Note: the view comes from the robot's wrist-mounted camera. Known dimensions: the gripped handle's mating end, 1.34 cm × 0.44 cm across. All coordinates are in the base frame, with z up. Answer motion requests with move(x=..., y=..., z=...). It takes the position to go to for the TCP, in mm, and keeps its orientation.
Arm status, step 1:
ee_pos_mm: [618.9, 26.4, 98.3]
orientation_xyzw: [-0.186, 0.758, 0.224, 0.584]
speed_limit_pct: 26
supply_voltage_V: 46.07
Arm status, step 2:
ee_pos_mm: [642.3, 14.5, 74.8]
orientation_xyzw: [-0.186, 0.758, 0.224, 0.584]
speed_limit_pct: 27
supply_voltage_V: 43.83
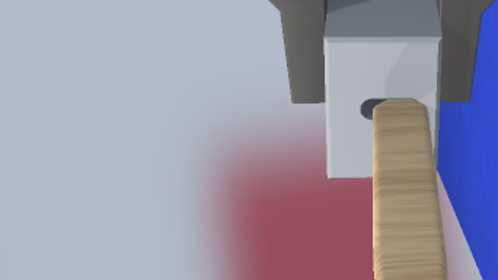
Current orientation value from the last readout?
[-0.186, 0.758, 0.224, 0.584]

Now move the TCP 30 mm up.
move(x=642.3, y=14.5, z=104.8)

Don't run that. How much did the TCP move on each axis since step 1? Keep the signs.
[23.4, -11.9, -23.5]
